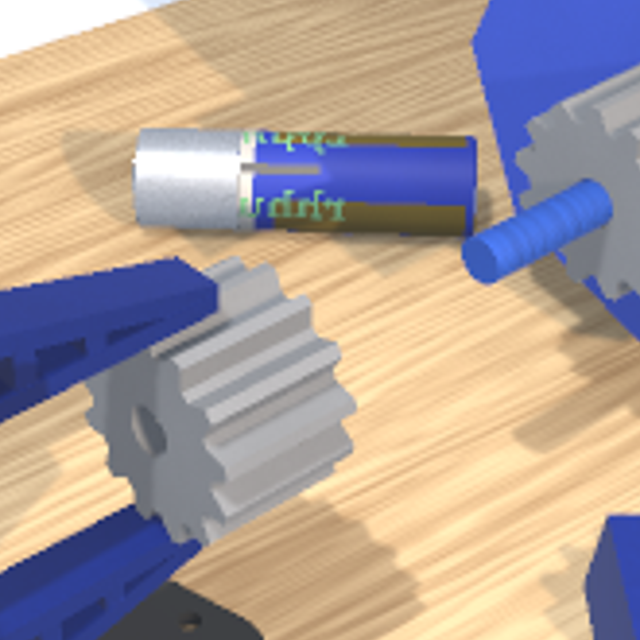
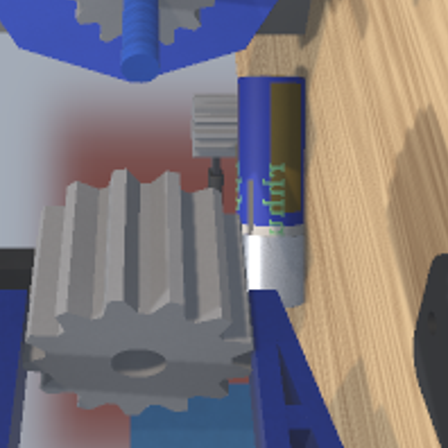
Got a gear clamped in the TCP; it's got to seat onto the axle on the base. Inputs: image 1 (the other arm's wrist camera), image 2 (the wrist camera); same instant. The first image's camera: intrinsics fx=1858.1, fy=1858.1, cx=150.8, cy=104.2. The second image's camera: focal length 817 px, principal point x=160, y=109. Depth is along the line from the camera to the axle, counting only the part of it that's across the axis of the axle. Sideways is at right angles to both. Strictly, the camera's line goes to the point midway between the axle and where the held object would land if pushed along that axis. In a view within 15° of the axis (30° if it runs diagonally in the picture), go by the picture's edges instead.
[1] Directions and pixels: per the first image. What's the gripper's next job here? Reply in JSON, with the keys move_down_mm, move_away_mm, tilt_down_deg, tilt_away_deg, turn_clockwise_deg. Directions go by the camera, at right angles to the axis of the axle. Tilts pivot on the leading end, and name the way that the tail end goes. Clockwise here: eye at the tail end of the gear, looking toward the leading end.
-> {"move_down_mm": 0.0, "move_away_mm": 0.0, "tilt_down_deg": 0, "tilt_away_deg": 0, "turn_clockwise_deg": 0}
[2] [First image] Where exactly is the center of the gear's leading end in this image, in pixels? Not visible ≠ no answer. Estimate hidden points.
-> x=276, y=366
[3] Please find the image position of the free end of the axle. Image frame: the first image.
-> x=479, y=261
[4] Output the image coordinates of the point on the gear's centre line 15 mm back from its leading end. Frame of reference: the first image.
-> x=194, y=408
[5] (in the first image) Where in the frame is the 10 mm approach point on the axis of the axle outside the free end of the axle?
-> x=433, y=285
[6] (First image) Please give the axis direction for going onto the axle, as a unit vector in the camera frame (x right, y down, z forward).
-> [0.80, -0.32, 0.51]
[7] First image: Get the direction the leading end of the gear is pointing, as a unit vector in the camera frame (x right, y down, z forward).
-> [0.79, -0.32, 0.52]
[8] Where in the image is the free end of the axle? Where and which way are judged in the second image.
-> x=140, y=68
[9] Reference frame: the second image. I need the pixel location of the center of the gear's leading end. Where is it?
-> x=139, y=236
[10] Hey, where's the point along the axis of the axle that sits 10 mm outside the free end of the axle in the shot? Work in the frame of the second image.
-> x=140, y=103
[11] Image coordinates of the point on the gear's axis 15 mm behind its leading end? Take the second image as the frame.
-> x=139, y=315
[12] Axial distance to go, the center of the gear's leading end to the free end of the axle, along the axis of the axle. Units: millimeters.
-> 41 mm
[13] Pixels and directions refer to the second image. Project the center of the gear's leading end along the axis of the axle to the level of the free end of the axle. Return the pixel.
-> x=140, y=69
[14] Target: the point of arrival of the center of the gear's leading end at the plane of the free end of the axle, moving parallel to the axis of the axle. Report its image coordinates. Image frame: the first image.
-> x=479, y=261
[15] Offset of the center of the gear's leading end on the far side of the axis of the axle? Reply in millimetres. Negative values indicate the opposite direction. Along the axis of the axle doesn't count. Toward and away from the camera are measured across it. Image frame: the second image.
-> 0
